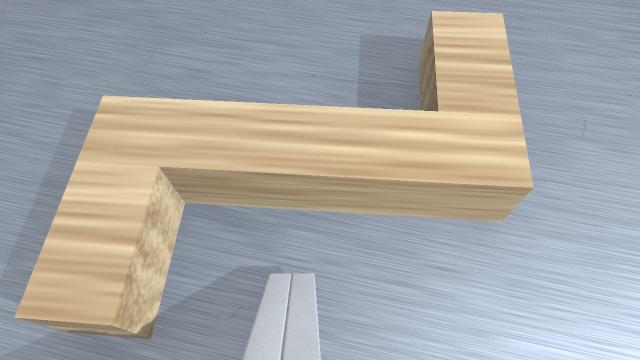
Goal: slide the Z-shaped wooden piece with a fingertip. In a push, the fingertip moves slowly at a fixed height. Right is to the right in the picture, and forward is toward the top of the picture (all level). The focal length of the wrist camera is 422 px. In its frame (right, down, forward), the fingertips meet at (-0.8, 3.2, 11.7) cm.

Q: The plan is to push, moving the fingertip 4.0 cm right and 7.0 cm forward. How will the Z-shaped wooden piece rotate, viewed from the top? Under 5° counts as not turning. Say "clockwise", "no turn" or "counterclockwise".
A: counterclockwise
